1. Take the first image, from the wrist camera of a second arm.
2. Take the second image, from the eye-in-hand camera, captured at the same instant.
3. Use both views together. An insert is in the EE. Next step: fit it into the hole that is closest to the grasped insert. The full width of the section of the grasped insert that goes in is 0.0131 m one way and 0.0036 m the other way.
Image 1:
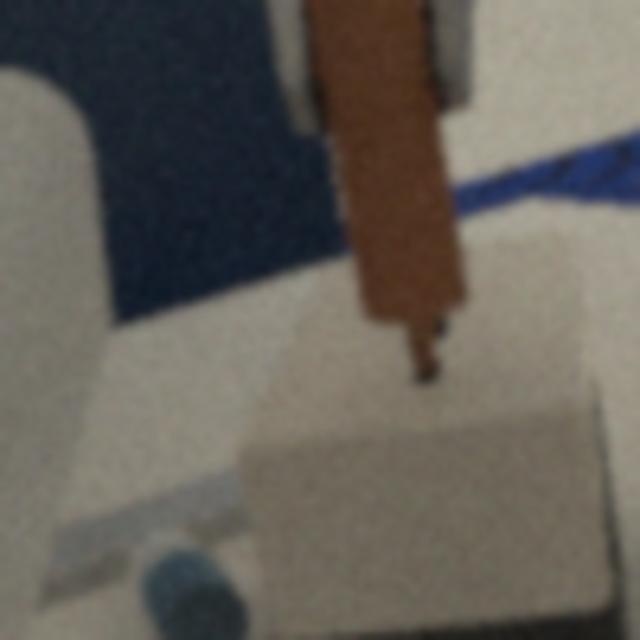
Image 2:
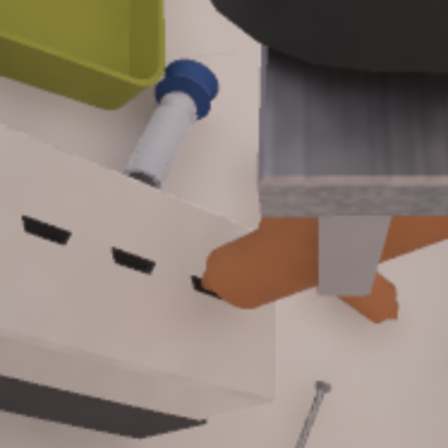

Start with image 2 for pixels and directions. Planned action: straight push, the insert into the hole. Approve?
Yes. It's lined up and straight, so push it straight in.

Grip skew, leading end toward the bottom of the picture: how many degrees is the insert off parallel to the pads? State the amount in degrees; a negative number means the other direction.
0
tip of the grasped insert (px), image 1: [426, 366]
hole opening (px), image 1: [426, 371]
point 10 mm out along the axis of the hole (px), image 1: [416, 309]
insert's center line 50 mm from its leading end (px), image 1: [372, 48]
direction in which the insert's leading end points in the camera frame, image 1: [0.17, 0.96, 0.21]
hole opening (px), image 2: [210, 288]
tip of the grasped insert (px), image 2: [213, 287]
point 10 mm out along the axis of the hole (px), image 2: [235, 278]
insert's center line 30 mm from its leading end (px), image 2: [293, 255]
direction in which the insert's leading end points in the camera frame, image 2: [-0.72, 0.26, 0.64]
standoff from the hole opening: 0.8 mm
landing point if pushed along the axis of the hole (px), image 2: [211, 288]
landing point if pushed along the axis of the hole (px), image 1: [427, 371]
